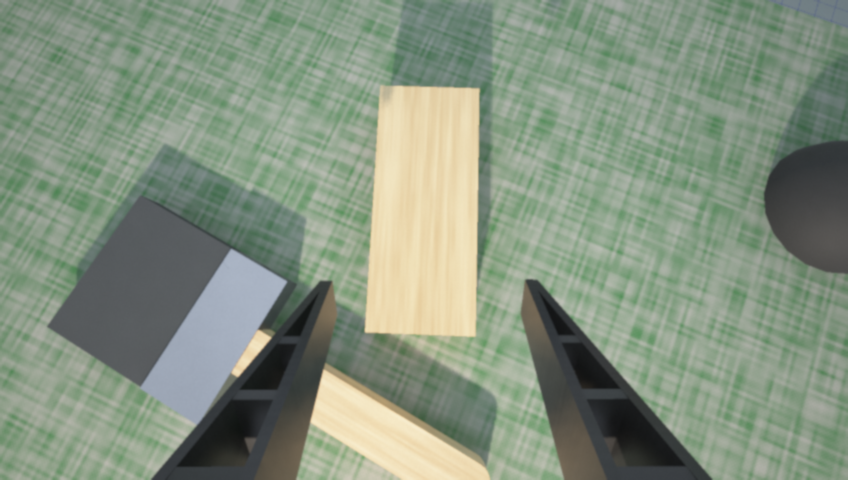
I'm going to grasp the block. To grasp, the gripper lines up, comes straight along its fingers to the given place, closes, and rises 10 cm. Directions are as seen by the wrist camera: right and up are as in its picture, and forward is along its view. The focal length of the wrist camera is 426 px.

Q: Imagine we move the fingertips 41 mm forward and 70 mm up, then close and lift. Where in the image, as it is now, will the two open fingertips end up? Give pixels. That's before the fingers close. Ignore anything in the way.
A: [358, 93] and [496, 92]

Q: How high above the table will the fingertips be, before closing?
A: 31 mm

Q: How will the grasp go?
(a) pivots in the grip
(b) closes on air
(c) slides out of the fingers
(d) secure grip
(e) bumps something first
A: b

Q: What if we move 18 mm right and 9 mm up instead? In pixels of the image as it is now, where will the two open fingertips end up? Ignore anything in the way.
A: [402, 264] and [590, 263]

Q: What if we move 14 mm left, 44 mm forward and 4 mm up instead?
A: [321, 271] and [457, 270]
